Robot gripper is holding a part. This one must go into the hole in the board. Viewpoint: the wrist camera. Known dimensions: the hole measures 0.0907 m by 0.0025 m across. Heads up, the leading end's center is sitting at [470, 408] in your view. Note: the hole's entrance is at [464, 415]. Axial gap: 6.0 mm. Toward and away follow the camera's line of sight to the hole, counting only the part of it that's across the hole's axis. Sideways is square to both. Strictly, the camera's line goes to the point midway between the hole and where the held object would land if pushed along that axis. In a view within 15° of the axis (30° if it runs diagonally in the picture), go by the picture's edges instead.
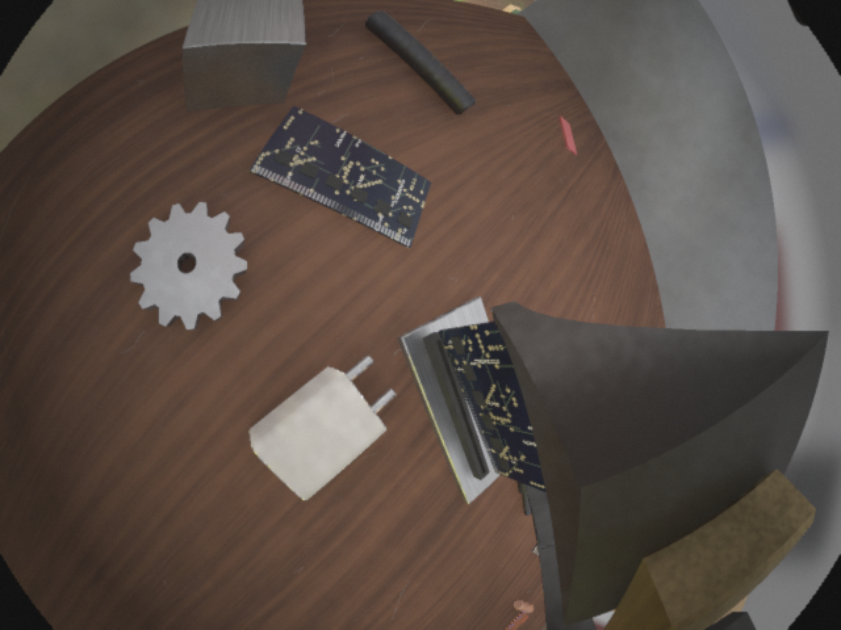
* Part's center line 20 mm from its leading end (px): [496, 413]
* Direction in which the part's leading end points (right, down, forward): [-0.46, 0.12, 0.88]
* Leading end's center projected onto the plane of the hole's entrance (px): [463, 406]
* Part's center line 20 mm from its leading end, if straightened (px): [499, 416]
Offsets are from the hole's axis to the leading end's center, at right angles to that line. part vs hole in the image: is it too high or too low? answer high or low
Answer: high
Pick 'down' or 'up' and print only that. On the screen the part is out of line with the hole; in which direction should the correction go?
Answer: down
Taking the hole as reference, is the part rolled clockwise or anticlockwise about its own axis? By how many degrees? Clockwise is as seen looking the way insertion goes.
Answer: Clockwise, 1°
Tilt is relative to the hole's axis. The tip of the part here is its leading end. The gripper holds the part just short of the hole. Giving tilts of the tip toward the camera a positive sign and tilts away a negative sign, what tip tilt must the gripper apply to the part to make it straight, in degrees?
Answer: +7°
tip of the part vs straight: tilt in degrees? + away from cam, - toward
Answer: +7°
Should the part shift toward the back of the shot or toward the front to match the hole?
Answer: Toward the back
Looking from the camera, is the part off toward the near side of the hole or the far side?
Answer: Near side
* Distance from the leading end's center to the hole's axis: 6 mm
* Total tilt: 7°
